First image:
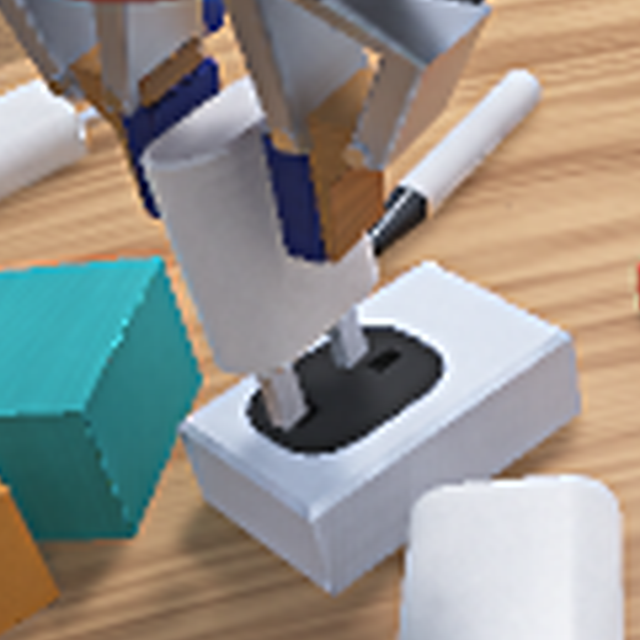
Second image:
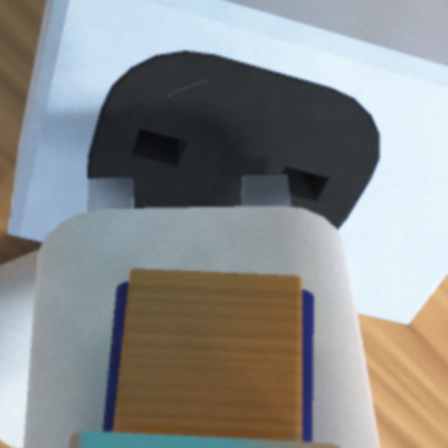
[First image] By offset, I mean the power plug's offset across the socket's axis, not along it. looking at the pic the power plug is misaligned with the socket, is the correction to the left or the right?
to the right

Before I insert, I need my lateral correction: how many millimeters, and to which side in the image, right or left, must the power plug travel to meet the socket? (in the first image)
4.6 mm, right

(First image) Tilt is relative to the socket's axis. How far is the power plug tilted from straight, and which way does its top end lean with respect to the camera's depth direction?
5.9 degrees, top end away from the camera

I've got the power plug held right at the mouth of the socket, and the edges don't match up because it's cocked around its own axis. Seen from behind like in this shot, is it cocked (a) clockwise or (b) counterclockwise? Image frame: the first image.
b

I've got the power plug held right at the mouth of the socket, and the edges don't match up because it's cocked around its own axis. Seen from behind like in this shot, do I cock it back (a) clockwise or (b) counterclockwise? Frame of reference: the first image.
a

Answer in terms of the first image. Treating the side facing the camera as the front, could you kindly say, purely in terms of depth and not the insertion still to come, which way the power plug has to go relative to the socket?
Toward the back

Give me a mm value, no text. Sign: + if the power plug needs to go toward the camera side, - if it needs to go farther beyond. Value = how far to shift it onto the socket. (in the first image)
-4.4

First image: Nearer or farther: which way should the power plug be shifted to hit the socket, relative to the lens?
Farther

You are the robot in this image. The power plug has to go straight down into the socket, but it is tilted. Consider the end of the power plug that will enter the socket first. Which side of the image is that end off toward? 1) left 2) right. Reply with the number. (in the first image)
2

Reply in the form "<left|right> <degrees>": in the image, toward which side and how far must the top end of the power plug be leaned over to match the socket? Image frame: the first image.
right 2.6

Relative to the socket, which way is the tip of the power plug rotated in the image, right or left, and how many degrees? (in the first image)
Right, 2.6 degrees
